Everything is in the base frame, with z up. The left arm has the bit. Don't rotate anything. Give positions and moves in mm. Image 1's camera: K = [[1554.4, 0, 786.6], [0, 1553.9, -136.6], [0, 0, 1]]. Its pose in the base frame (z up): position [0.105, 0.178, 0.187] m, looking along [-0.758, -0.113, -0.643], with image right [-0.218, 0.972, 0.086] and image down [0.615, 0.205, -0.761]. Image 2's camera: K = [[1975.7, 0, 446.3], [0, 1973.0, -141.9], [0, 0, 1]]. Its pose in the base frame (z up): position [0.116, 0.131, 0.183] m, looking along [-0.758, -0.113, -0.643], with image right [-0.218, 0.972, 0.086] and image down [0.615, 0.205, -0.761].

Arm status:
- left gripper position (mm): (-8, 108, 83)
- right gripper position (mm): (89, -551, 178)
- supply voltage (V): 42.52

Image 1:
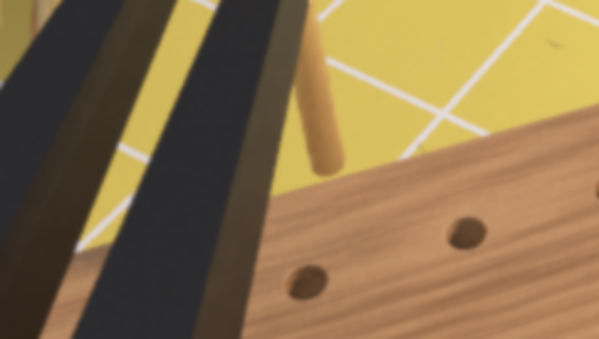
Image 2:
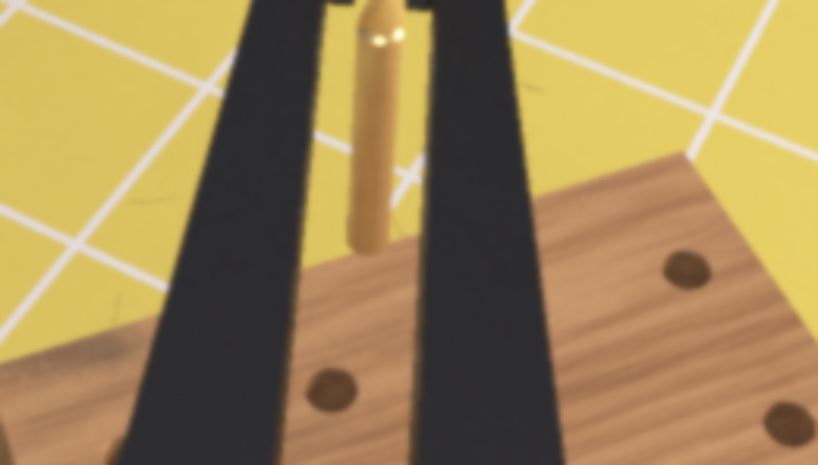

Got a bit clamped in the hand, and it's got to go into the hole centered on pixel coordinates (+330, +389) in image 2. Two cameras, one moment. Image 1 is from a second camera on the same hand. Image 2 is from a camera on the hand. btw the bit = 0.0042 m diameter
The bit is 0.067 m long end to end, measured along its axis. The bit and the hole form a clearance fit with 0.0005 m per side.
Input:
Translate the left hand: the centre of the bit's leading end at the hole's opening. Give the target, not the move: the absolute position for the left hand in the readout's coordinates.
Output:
(0, 107, 69)

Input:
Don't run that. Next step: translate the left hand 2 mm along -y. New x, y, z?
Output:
(-8, 106, 83)
